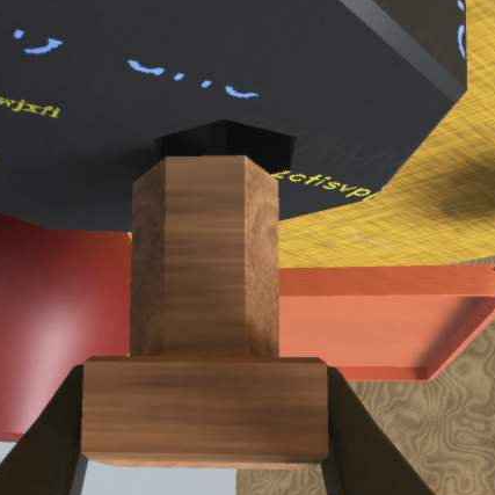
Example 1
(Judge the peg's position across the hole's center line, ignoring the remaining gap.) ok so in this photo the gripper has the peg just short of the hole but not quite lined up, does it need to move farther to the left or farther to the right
farther to the right

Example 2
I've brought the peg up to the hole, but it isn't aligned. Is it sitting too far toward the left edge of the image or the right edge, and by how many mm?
The left edge, 3.0 mm

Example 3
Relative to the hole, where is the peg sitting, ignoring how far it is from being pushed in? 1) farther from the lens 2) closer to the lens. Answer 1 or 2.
1

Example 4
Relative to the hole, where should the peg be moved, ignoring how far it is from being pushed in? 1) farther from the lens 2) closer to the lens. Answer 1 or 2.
2
